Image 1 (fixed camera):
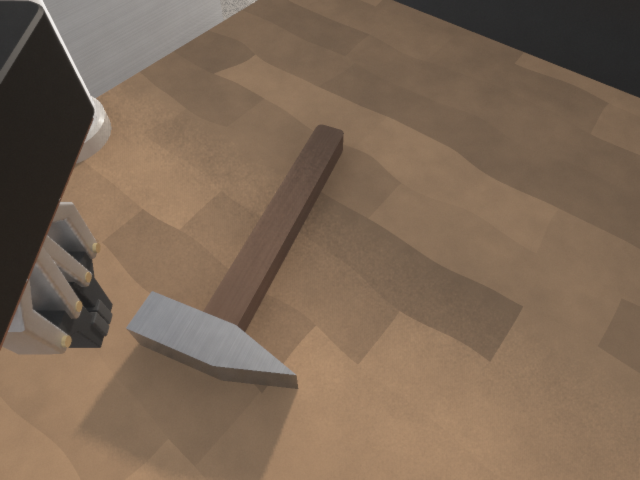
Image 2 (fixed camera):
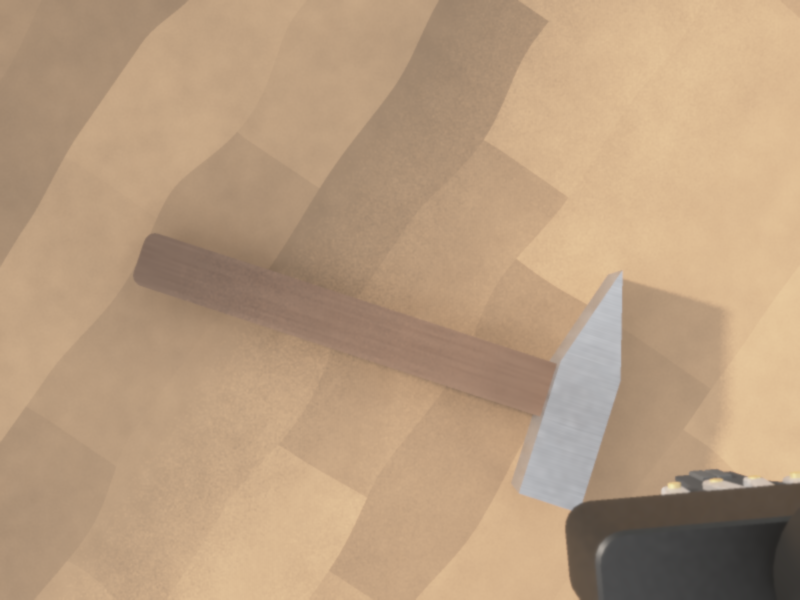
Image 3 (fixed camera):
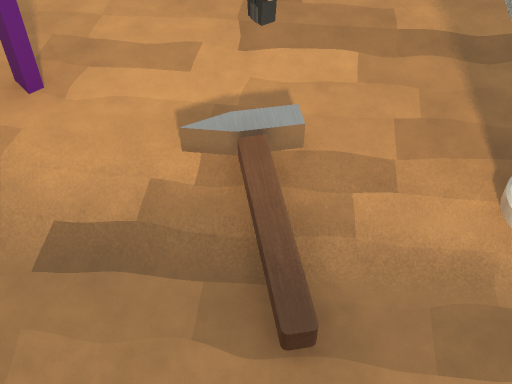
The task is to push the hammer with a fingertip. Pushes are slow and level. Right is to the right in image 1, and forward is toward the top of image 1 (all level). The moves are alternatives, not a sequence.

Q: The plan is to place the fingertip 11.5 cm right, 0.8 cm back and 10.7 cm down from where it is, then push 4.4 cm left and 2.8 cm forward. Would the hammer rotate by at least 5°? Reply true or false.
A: false

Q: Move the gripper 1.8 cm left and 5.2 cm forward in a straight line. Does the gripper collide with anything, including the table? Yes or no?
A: No

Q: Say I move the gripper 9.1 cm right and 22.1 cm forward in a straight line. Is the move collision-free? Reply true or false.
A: true
